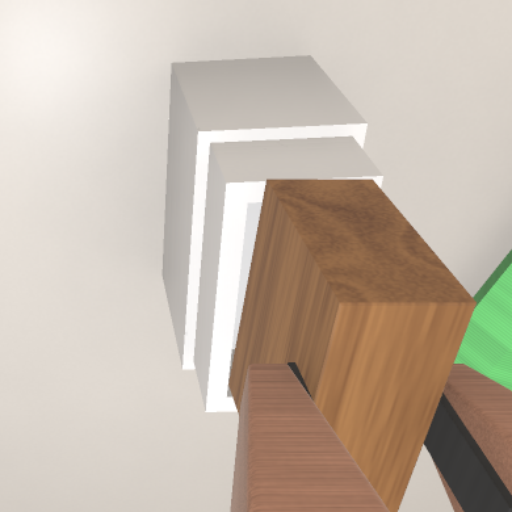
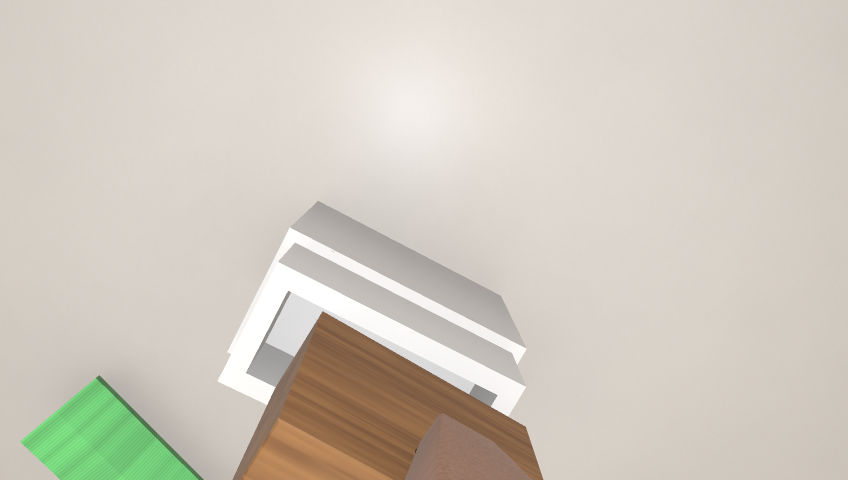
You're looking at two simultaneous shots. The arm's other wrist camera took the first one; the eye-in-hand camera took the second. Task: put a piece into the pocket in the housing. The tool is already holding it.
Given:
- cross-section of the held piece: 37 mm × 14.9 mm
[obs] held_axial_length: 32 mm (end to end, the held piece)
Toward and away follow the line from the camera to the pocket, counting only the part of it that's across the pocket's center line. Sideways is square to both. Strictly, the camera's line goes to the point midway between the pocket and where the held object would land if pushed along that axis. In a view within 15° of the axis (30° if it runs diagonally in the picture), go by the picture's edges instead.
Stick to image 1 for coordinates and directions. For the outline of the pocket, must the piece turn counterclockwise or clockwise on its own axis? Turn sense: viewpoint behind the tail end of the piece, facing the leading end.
Counterclockwise

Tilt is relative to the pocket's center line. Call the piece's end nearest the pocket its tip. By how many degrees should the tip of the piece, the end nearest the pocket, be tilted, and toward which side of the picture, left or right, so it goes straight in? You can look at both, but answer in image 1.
1.9° to the right

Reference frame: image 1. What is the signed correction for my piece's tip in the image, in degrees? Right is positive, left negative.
1.9°

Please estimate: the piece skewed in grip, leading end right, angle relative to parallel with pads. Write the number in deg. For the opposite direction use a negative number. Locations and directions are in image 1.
0.0

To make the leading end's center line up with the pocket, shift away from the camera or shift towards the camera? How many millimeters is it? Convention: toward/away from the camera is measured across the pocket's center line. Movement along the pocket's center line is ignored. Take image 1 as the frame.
5 mm away

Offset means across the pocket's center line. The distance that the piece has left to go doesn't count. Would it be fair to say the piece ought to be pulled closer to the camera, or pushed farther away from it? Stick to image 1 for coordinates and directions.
pushed

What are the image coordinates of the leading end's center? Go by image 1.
(294, 289)

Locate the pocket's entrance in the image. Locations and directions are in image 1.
(285, 306)

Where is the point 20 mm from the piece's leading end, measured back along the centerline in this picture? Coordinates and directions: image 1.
(335, 370)

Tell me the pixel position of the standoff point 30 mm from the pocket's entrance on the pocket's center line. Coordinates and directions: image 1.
(340, 436)

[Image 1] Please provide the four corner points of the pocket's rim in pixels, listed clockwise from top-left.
(247, 202), (355, 198), (317, 394), (226, 396)

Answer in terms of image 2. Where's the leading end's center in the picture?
(401, 406)

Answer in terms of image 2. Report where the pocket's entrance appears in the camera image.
(372, 384)

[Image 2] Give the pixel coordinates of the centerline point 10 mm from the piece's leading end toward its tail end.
(400, 441)

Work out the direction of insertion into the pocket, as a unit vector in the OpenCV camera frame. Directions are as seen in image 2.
[-0.02, -0.20, 0.98]

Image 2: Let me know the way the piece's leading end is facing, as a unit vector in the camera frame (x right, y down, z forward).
[-0.02, -0.23, 0.97]

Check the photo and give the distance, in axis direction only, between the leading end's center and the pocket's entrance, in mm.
3

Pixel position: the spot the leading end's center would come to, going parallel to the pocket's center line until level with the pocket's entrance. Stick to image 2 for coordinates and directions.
(402, 397)

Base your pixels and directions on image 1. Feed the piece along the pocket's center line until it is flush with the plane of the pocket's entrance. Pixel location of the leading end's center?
(289, 278)
